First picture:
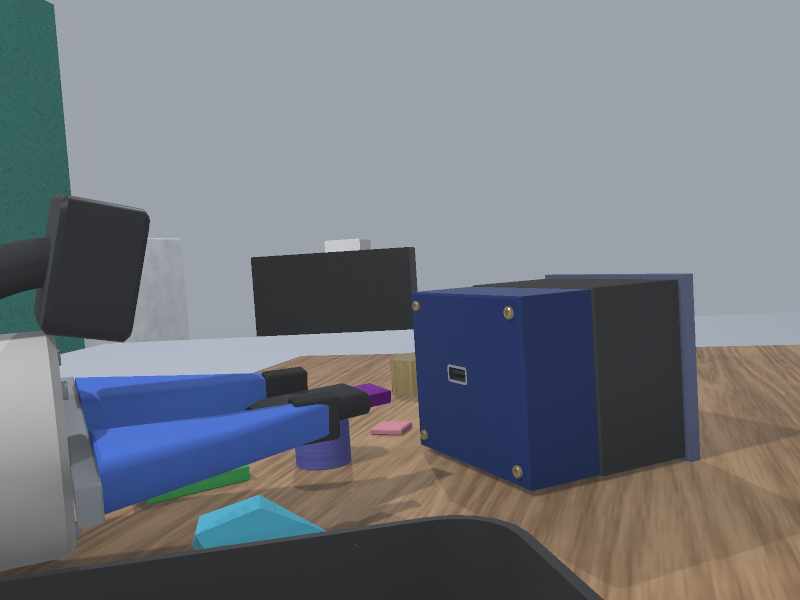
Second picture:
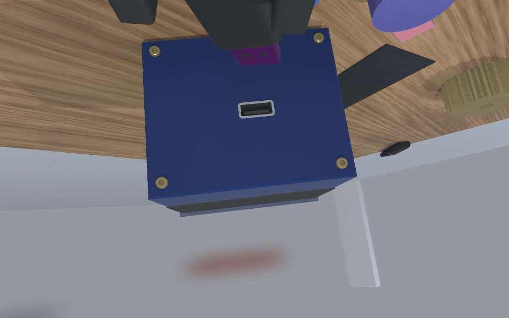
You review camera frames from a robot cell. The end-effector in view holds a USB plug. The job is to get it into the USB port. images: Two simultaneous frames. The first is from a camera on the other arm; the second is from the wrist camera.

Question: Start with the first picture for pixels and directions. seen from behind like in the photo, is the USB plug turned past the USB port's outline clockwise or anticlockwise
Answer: clockwise
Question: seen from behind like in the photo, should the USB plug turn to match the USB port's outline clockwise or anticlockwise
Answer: anticlockwise
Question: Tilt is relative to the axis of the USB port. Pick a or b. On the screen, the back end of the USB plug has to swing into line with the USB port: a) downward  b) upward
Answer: b
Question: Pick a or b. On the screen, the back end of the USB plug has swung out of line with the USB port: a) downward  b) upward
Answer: a
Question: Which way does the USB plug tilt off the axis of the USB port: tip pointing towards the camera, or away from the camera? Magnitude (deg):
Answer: 17° away
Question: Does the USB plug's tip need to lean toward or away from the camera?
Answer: It needs to lean toward the camera.
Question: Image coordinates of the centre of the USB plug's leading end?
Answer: (380, 392)
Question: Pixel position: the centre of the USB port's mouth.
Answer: (457, 374)
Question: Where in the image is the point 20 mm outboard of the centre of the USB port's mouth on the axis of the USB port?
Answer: (410, 381)
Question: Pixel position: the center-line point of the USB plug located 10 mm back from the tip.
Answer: (359, 397)
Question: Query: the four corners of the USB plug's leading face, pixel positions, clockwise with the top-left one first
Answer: (369, 382), (391, 390), (391, 402), (369, 394)
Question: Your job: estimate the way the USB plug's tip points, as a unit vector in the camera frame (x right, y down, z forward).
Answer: [0.73, -0.08, 0.68]
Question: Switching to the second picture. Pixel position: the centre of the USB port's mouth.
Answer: (256, 109)
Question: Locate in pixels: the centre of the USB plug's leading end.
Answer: (260, 57)
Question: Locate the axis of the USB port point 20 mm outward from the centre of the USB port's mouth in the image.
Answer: (259, 85)
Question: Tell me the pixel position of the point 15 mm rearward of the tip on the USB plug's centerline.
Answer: (245, 27)
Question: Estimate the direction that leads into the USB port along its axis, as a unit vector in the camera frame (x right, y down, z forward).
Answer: [-0.04, 0.22, 0.97]
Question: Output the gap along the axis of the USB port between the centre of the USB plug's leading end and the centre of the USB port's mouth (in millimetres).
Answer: 32
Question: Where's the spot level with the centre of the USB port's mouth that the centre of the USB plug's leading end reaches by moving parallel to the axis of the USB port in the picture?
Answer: (255, 103)
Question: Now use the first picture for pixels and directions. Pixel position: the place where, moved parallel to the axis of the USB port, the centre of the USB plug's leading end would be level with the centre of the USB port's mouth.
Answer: (457, 380)
